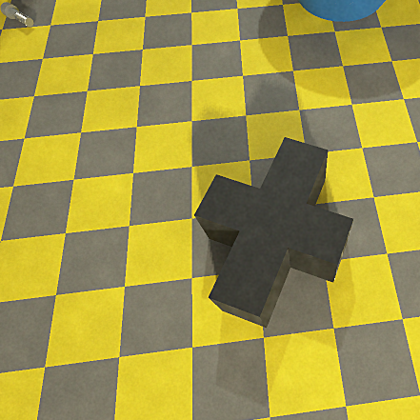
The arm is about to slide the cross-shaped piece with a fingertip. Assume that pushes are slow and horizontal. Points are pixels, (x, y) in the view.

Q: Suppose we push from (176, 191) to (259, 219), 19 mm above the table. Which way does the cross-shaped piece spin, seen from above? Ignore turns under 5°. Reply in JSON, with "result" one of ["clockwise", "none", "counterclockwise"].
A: {"result": "none"}
